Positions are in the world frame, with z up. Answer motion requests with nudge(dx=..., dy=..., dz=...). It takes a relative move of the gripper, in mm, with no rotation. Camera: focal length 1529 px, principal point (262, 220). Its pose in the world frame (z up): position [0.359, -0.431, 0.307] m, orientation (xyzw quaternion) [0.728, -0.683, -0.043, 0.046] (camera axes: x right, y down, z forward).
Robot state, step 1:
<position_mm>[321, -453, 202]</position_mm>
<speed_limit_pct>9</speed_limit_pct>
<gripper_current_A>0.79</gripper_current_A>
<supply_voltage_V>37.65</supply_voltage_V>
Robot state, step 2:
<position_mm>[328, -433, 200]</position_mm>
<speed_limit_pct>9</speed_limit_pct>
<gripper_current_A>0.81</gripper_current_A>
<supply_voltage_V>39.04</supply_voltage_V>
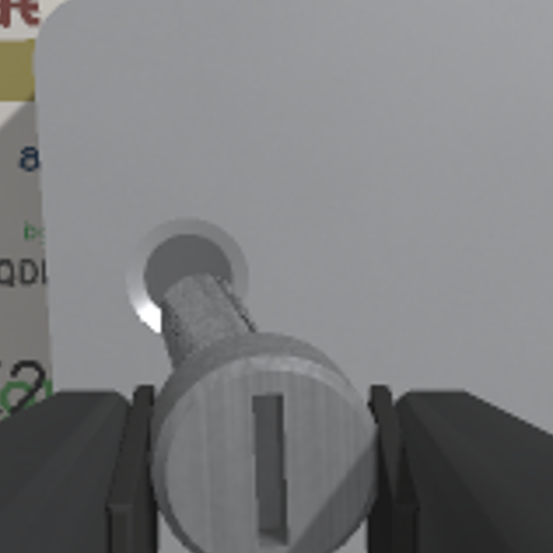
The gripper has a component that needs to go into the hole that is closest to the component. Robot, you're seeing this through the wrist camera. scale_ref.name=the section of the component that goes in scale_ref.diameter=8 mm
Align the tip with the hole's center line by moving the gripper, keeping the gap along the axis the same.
nudge(dx=0, dy=2, dz=0)

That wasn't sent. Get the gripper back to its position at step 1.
nudge(dx=-7, dy=-20, dz=2)

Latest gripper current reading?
0.81 A

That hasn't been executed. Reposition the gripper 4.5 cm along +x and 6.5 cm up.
nudge(dx=45, dy=0, dz=65)
